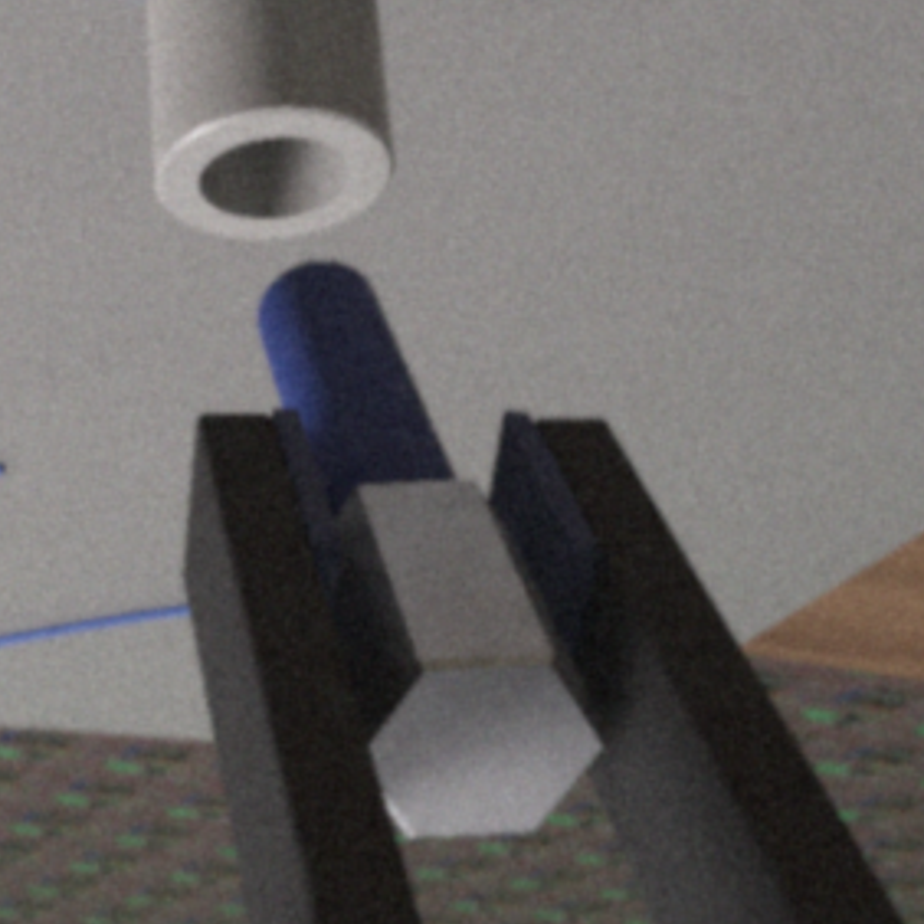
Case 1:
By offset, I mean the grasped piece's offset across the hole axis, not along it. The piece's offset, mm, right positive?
3 mm
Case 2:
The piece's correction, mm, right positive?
-3 mm
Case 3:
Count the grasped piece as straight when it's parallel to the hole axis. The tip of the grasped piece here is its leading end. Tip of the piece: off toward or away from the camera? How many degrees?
Away, 34°
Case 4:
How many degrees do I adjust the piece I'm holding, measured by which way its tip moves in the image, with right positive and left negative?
7°
